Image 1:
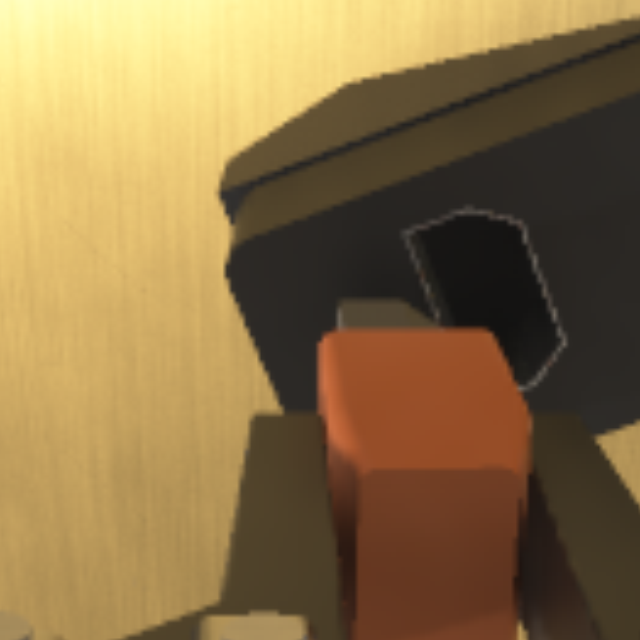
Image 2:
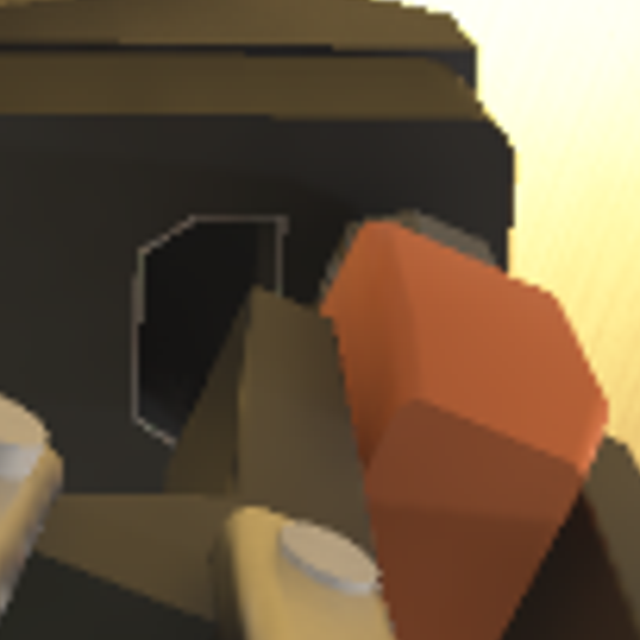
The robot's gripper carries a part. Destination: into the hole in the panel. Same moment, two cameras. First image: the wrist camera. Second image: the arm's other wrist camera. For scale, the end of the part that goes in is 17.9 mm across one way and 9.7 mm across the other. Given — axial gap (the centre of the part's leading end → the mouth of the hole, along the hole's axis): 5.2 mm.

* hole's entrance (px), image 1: (490, 302)
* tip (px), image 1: (388, 390)
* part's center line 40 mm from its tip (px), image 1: (432, 572)
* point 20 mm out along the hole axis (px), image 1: (509, 374)
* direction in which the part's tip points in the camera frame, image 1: [-0.01, -0.29, 0.96]
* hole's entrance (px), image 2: (207, 337)
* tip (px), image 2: (374, 323)
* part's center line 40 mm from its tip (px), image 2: (424, 555)
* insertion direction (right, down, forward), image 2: [-0.06, -0.29, 0.96]
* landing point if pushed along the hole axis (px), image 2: (364, 300)
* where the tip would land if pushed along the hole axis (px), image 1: (386, 371)
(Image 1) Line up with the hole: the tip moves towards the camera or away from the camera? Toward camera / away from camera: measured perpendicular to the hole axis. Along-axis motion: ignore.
towards
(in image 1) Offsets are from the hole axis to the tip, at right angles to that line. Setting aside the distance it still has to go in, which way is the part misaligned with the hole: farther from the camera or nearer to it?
Farther
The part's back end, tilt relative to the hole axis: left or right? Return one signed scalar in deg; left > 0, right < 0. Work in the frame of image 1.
-4
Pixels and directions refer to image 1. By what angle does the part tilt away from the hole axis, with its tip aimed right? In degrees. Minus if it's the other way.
-4
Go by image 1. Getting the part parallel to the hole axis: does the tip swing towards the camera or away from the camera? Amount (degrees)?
towards, 1 degree
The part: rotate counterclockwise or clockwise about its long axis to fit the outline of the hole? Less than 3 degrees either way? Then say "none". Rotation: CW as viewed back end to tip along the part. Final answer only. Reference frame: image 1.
counterclockwise
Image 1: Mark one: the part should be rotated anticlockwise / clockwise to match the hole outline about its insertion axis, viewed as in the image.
anticlockwise
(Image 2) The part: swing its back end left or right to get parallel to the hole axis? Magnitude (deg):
right, 4 degrees
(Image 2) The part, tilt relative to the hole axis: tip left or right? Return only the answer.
right
